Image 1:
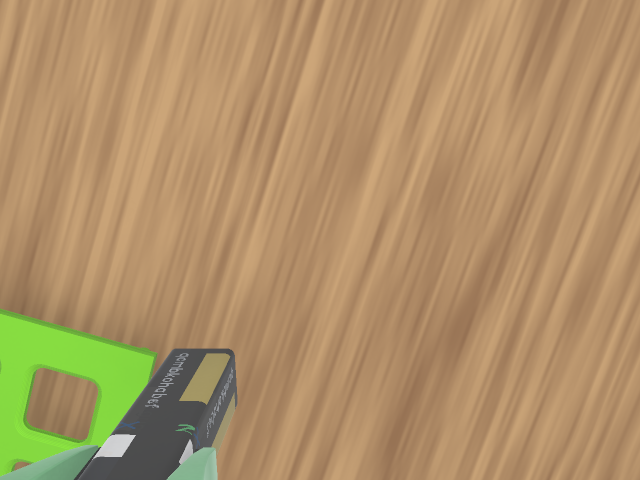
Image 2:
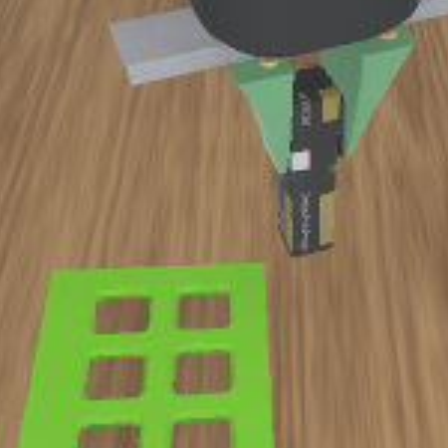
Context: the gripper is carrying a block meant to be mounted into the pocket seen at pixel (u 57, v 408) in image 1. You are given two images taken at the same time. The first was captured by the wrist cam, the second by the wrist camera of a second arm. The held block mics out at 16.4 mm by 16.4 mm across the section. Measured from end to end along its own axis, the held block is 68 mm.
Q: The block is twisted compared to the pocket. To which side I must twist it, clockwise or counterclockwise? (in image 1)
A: Clockwise

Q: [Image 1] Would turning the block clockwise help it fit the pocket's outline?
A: Yes.

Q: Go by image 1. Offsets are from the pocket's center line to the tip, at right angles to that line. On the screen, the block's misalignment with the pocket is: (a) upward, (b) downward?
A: (a) upward

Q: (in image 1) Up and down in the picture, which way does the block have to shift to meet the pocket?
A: Down

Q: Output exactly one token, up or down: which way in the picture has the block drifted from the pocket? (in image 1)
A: up

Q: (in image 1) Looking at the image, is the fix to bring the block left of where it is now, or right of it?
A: The fix is to bring it left.

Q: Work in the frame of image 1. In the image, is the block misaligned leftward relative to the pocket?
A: No

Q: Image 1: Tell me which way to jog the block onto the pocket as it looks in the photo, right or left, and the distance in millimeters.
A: Left, 42 millimeters

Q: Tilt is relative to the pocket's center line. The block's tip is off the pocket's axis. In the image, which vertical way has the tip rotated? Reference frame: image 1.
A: Up

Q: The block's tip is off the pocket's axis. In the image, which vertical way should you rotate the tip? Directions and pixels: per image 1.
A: Down

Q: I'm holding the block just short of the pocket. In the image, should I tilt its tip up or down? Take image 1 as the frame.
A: Down

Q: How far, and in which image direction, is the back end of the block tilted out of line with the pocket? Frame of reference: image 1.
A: 2° to the left
